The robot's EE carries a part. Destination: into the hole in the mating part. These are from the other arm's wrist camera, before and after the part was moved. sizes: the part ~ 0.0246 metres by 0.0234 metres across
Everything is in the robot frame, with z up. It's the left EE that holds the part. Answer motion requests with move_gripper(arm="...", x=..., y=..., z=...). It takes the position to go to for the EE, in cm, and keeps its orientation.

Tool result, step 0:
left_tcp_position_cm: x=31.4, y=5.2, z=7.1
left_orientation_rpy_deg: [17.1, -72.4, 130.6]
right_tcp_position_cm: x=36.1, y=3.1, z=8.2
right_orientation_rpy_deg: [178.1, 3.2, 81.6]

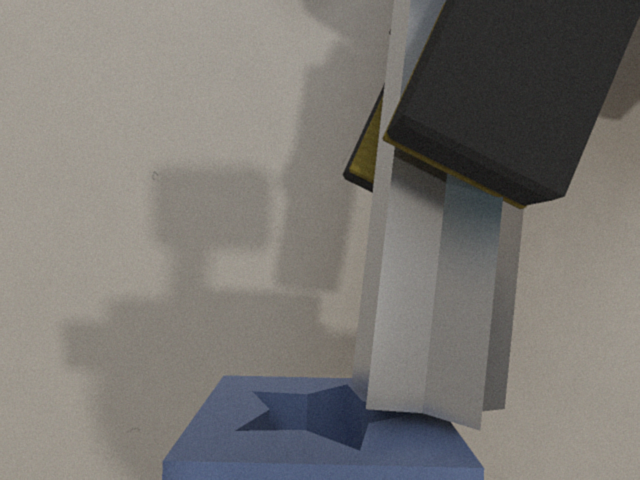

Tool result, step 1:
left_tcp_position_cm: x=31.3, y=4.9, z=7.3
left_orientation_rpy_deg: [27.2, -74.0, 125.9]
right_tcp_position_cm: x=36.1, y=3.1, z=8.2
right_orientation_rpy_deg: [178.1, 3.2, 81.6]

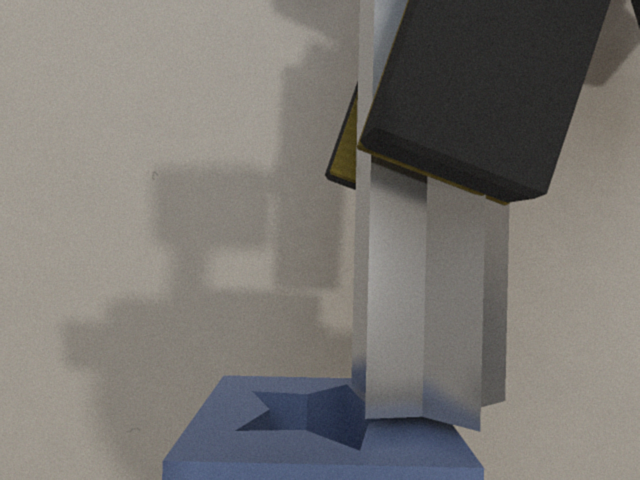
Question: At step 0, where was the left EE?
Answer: x=31.4, y=5.2, z=7.1
